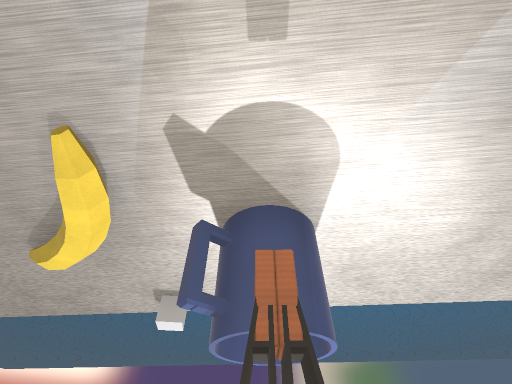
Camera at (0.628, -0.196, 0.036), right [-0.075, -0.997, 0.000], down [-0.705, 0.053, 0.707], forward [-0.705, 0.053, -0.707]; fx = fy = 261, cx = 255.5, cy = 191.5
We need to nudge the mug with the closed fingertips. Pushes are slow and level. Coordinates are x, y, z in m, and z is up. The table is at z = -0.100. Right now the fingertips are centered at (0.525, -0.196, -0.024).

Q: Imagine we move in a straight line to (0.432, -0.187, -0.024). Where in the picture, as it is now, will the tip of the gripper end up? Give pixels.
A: (265, 330)

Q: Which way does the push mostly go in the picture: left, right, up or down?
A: down

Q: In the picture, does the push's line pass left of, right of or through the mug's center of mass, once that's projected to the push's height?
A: Through it

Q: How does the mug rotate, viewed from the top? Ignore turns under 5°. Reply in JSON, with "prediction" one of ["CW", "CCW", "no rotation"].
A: {"prediction": "no rotation"}

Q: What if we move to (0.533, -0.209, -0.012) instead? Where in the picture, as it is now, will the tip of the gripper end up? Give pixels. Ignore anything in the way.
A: (310, 275)

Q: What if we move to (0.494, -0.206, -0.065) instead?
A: (288, 227)

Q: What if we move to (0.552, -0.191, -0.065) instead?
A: (258, 155)

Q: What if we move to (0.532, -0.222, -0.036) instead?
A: (331, 226)
